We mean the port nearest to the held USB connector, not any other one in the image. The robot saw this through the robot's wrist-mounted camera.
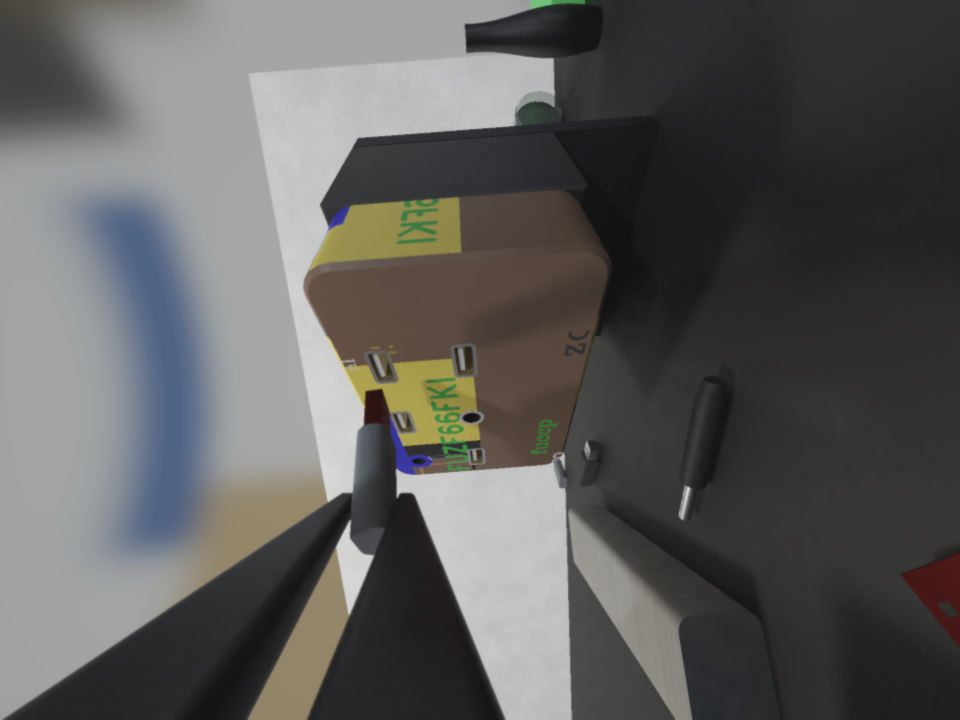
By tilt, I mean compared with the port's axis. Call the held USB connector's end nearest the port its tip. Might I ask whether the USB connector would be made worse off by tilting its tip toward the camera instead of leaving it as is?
No

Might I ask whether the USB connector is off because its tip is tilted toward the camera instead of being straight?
No

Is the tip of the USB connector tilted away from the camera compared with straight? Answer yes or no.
yes

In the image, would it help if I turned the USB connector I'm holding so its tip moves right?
Yes

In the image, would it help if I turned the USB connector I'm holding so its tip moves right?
Yes

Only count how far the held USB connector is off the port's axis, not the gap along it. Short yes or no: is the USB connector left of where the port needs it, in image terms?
No

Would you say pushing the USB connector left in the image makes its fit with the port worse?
No

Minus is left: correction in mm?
-0.7 mm
